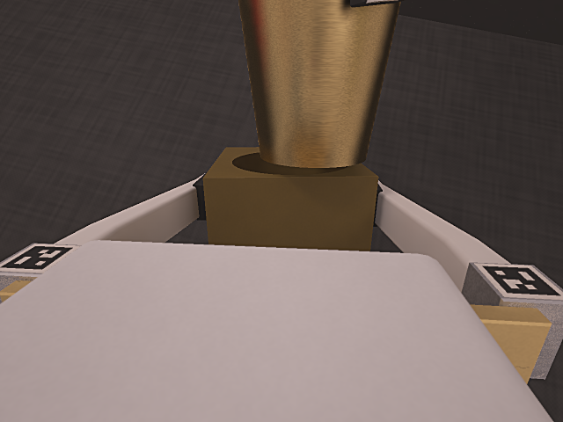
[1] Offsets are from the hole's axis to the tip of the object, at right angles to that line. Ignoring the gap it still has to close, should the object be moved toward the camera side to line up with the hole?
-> No

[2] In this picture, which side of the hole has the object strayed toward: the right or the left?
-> It has strayed toward the right.

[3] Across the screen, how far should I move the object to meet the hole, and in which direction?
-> 11.1 mm to the left
